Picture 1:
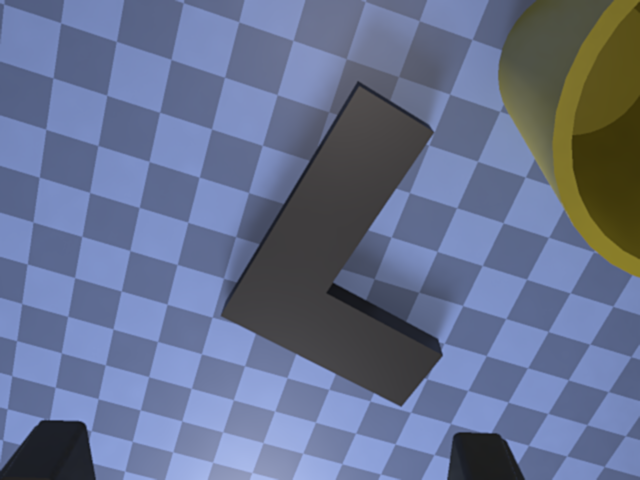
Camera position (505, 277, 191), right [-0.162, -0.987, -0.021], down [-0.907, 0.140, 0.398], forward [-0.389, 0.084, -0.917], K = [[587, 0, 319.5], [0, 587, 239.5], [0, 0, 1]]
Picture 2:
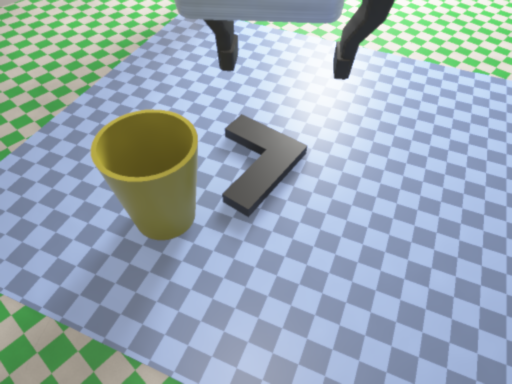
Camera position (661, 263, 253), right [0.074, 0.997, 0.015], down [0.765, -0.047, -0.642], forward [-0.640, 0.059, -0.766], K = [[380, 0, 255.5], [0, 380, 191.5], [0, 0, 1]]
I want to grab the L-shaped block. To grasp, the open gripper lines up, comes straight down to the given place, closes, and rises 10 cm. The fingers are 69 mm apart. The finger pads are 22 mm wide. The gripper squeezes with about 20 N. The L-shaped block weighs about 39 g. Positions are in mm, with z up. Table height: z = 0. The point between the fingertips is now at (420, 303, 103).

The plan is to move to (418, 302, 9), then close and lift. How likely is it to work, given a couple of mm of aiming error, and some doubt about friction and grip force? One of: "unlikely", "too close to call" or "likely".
too close to call
